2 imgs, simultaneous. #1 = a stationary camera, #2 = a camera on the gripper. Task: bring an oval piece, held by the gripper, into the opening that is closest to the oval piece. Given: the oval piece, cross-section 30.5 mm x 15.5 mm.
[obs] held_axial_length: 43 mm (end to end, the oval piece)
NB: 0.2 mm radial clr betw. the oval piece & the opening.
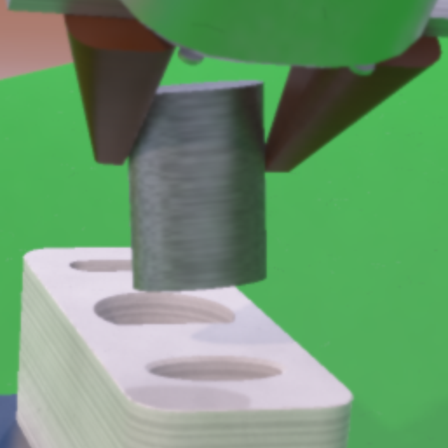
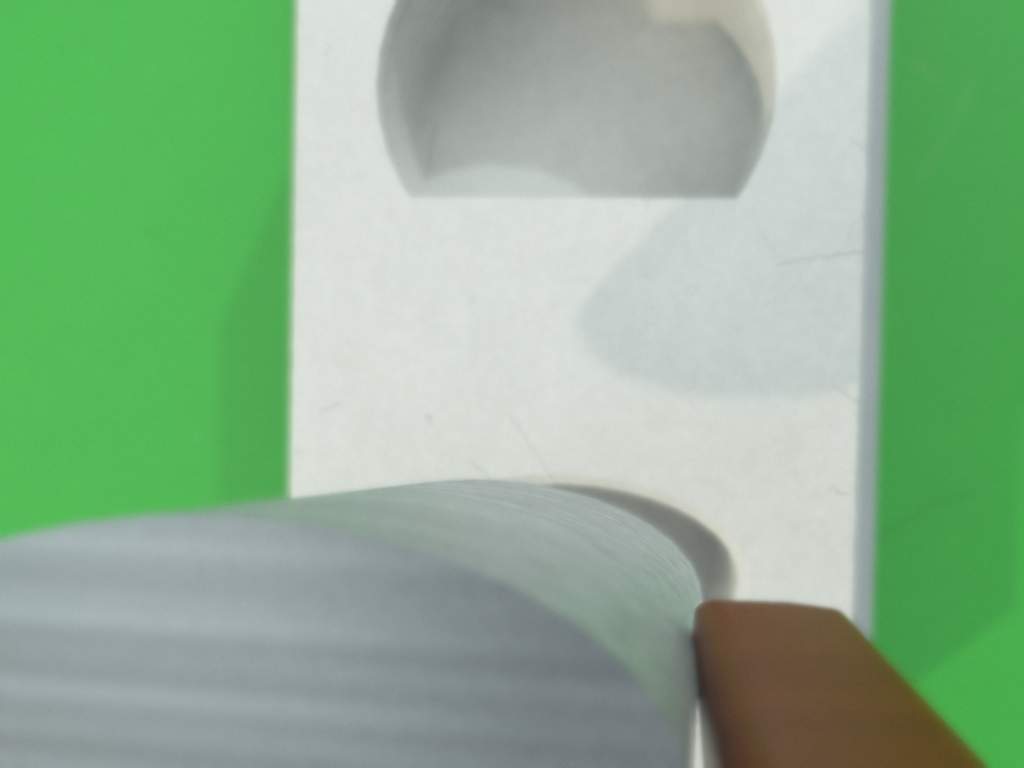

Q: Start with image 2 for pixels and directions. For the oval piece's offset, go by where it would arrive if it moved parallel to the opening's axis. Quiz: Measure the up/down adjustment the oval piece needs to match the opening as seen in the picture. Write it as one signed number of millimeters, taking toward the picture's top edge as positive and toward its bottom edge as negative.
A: -2.9 mm

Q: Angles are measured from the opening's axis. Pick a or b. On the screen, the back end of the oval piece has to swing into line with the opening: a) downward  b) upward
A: a

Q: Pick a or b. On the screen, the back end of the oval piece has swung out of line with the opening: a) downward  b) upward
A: b

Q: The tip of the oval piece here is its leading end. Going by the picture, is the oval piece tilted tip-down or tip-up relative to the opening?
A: tip-down

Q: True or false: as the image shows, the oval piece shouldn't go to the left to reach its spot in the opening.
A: True

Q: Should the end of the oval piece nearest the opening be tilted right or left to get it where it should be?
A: left
